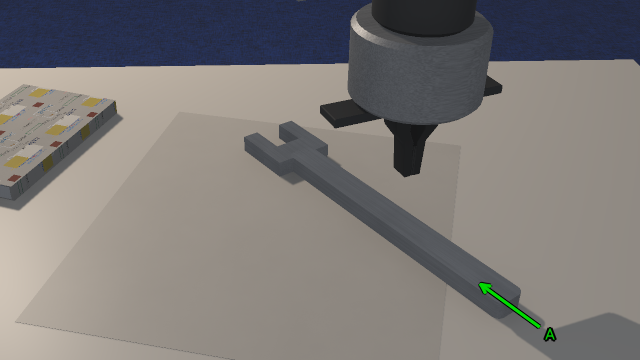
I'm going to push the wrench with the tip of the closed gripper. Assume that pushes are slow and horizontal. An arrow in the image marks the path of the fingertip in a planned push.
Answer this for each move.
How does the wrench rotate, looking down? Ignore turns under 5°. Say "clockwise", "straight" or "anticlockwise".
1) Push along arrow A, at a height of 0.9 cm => straight
